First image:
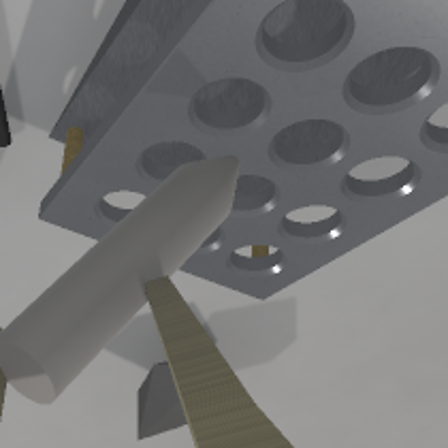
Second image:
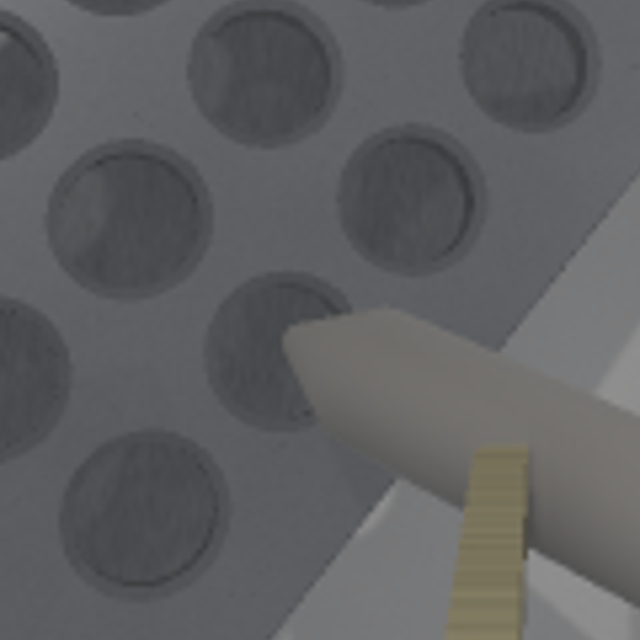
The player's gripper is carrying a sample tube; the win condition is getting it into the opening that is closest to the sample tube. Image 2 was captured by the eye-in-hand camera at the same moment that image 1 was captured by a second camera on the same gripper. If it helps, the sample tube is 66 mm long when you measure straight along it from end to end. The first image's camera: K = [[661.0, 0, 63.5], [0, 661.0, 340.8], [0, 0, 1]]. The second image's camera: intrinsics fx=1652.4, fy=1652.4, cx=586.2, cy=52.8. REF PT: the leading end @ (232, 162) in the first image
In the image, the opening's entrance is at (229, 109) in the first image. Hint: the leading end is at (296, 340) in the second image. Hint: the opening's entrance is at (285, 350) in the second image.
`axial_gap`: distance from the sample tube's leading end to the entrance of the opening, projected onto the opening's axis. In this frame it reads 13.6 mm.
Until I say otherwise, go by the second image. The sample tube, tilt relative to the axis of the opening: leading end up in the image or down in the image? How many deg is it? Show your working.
Leading end at (296, 340)
30 mm back along its center line: (496, 438)
If it were straight, that would be at (347, 333)
The difference has a component of 106.0 px down in the image
At about 11.9 px/mm, that's 106.0 / 11.9 = 8.9 mm
Its rear end leans asin(8.9 / 30) = 17° that way, so its leading end points up in the image
=> 17° up
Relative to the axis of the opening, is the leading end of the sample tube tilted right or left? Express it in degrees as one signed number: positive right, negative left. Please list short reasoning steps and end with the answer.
Leading end at (296, 340)
30 mm back along its center line: (496, 438)
If it were straight, that would be at (347, 333)
The difference has a component of 162.8 px right
At about 11.45 px/mm, that's 162.8 / 11.45 = 14.2 mm
Its rear end leans asin(14.2 / 30) = 28° that way, so its leading end points left
=> -28
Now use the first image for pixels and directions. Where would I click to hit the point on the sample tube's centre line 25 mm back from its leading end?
(165, 229)
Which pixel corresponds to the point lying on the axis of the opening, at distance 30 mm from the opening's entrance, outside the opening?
(227, 227)
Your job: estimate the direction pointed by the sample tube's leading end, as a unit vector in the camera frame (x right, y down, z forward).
[0.62, -0.62, 0.47]
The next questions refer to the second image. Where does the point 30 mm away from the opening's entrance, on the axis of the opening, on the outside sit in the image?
(330, 346)
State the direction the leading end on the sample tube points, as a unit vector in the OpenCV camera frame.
[-0.71, -0.17, 0.69]
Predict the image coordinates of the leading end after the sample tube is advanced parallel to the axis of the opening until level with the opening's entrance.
(278, 342)
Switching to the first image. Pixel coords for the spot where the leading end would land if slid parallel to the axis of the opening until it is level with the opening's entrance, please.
(232, 112)
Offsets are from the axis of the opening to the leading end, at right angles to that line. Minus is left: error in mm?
0.8 mm
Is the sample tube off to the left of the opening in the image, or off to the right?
It's off to the right.
